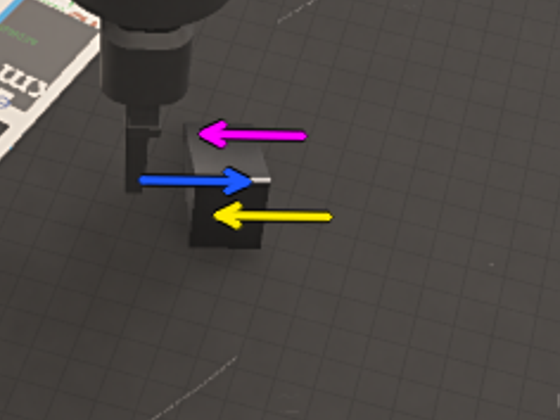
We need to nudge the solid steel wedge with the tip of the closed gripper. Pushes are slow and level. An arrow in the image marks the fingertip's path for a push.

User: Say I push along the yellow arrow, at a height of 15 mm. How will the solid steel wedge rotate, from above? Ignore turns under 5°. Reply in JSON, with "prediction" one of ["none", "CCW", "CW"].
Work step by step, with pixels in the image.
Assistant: The push goes from (328, 216) to (218, 215).
In the image, it goes mostly left.
The center of mass is at (224, 181).
The push's line passes below the center of mass.
Pushing left, below the center of mass, turns it clockwise.
Answer: {"prediction": "CW"}
